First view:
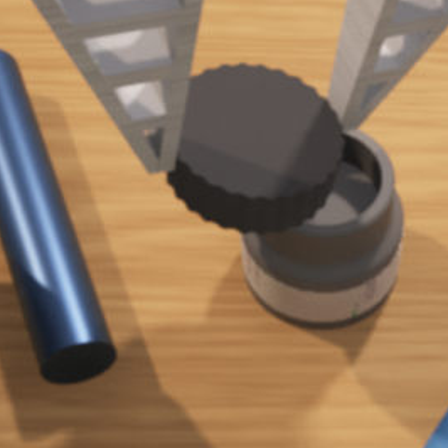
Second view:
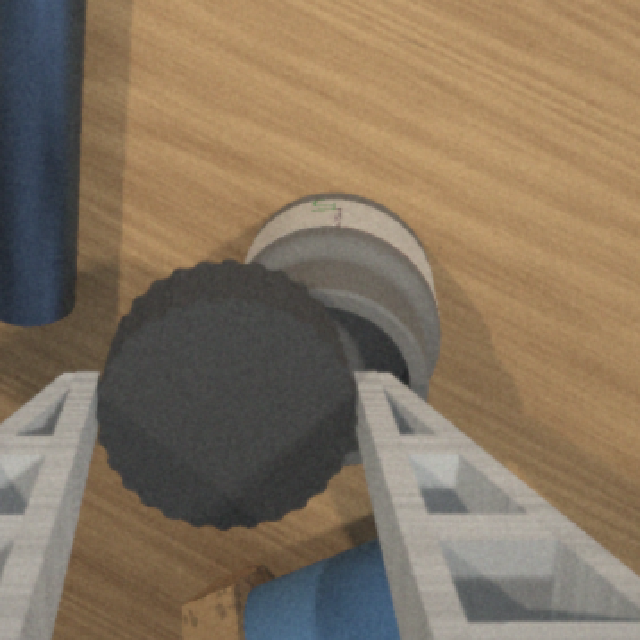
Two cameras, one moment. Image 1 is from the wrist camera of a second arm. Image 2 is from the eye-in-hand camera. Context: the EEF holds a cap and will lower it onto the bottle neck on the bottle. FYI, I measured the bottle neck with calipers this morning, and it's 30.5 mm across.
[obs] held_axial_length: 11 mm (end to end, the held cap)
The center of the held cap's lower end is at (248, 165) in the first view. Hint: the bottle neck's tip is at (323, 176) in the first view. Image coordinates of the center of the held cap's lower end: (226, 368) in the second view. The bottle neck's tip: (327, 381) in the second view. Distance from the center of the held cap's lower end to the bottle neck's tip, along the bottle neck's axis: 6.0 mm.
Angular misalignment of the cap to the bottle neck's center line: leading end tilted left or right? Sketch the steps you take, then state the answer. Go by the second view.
Leading end at (226, 368)
10 mm back along its center line: (226, 412)
If it were straight, that would be at (213, 411)
The difference has a component of 13.4 px right
At about 7.34 px/mm, that's 13.4 / 7.34 = 1.8 mm
Its back end leans asin(1.8 / 10) = 10° that way, so its leading end points left
Answer: Left

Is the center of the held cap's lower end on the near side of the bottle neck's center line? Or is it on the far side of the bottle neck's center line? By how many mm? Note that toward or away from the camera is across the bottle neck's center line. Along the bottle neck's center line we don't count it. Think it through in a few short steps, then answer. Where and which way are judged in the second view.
The second view: leading end at (226, 368), bottle neck at (327, 381)
The first view: leading end at (248, 165), bottle neck at (323, 176)
Let g be the gap along the axis, d the offset away from the second view's camera, and s the offset to the right in the second view
s ≈ -15.3 mm
In the second view it looks 0.4 mm out along the axis: 0.56 g + 0.82 d + 0.09 s = 0.4
In the first view it looks 1.6 mm out along the axis: 0.61 g - 0.76 d + 0.23 s = 1.6
Solving: g = 6.0 mm, d = -1.9 mm
Answer: Near side, 1.9 mm
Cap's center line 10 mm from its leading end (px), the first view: (255, 132)
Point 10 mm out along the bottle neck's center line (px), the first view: (323, 145)
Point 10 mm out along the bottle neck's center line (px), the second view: (324, 423)
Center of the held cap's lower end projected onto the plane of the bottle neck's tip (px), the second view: (233, 346)
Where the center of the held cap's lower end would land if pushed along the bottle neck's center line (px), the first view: (249, 184)

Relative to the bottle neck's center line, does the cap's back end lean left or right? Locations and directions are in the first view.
Right
